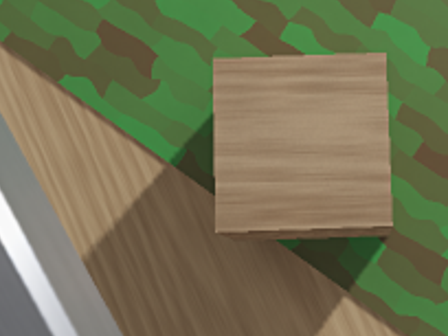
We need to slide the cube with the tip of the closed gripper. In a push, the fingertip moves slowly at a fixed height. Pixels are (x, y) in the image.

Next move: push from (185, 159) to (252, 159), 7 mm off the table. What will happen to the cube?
It slides along with almost no turn.
